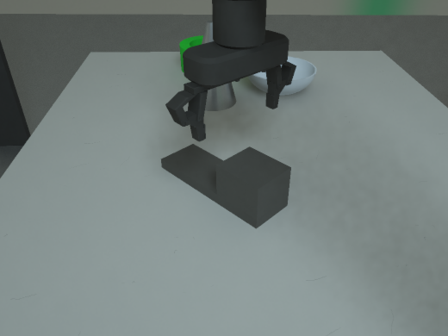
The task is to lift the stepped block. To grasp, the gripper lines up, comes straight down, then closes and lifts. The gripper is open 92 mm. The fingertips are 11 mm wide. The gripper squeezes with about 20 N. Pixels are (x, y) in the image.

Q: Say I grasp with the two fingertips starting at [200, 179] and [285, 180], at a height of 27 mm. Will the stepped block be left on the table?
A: Yes
